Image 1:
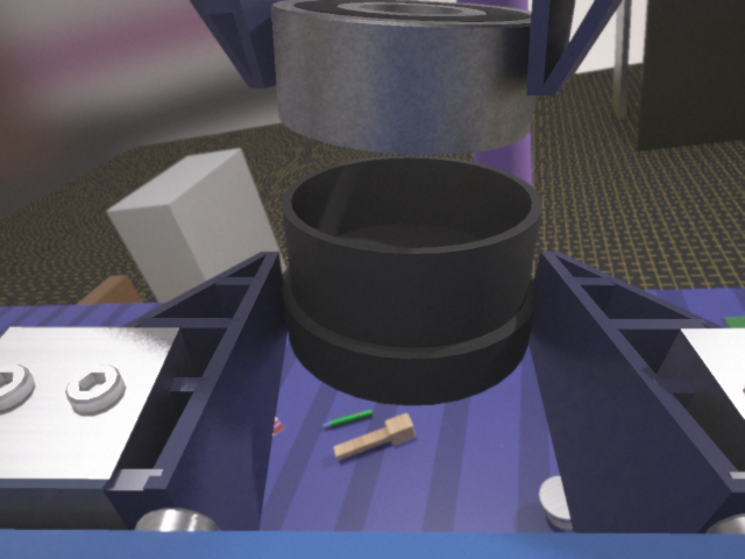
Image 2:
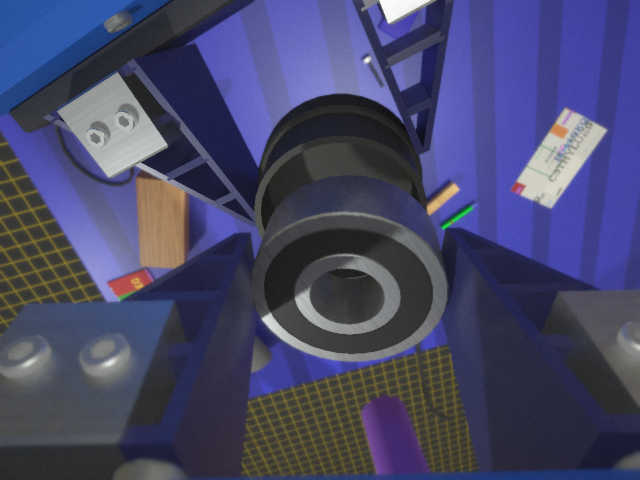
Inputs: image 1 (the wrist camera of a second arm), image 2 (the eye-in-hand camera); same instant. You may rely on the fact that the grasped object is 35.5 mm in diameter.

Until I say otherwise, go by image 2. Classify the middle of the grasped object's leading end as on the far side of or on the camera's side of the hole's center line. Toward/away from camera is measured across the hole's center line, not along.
Far side
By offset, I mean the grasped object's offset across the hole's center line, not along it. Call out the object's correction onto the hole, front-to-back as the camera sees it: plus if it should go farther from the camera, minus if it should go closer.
-1.6 mm
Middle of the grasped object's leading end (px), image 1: (403,113)
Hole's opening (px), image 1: (409,193)
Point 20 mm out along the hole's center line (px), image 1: (412,48)
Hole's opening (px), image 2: (340,218)
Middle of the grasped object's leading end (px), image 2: (349,253)
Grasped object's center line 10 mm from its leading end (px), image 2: (347,286)
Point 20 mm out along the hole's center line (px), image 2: (341,275)
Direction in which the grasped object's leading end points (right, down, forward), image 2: [0.10, -0.57, 0.82]
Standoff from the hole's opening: 11.4 mm
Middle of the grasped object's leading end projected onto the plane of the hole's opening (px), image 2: (348,223)
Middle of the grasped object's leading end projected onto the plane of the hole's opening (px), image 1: (402,188)
